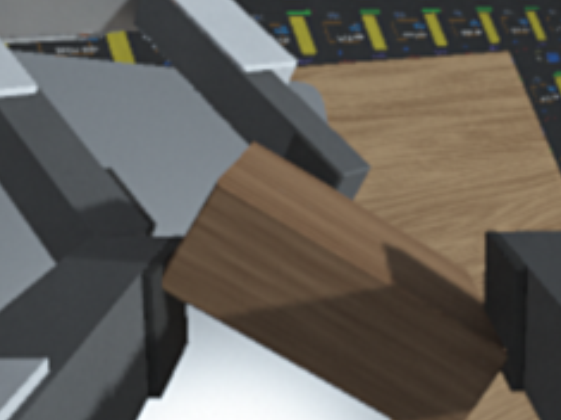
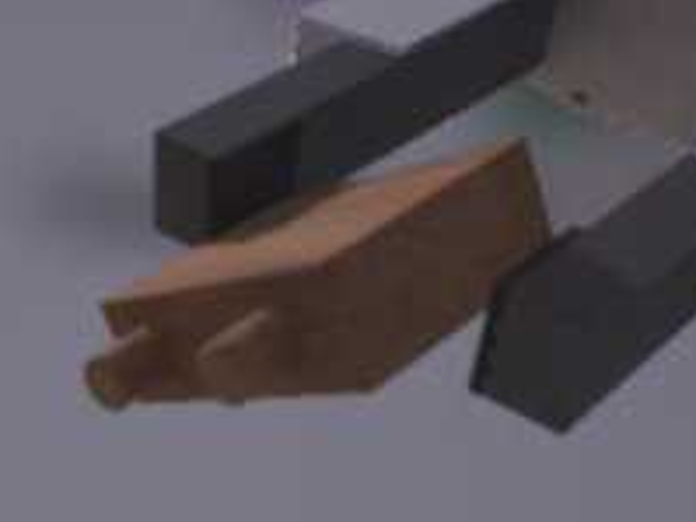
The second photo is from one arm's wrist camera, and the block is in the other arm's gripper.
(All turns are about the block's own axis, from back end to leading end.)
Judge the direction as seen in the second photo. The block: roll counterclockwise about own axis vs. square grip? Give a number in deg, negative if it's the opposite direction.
32
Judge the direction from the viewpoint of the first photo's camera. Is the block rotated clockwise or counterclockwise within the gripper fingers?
clockwise
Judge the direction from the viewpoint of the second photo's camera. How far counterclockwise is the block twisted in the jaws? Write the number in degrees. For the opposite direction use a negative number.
32
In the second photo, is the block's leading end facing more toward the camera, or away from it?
toward
